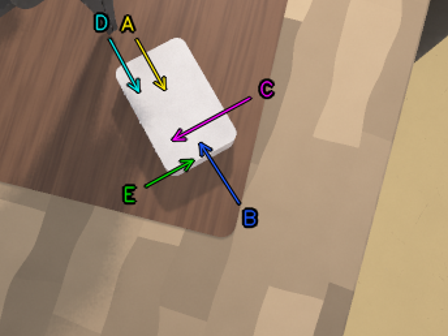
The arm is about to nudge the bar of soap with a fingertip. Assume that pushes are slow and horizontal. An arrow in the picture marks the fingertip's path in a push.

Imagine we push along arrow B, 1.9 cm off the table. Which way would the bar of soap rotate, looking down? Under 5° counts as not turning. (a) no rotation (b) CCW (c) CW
a
